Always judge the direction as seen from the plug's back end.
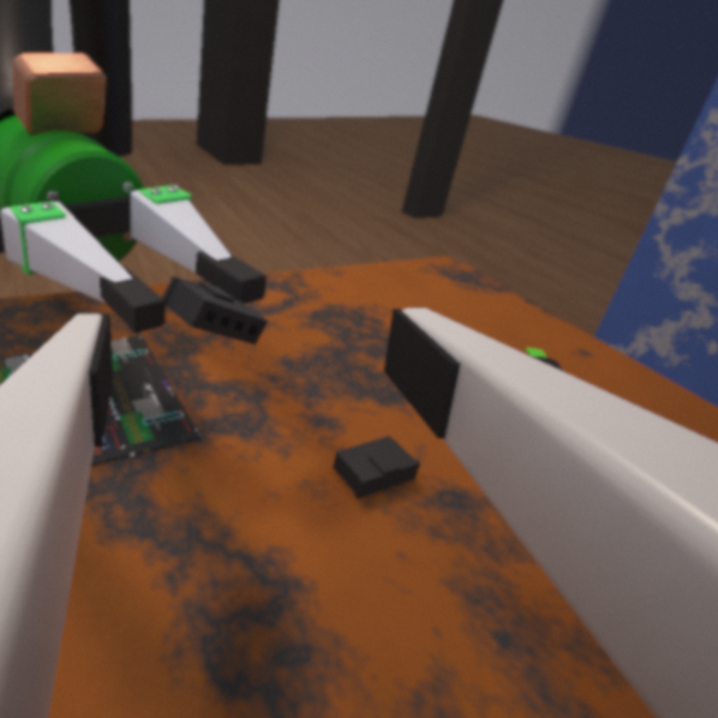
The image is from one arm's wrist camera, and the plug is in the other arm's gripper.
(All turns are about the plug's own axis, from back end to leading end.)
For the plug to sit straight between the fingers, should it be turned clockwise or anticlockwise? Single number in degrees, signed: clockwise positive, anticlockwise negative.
29
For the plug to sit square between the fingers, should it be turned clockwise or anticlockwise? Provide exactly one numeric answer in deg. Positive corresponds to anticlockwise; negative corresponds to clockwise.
-29
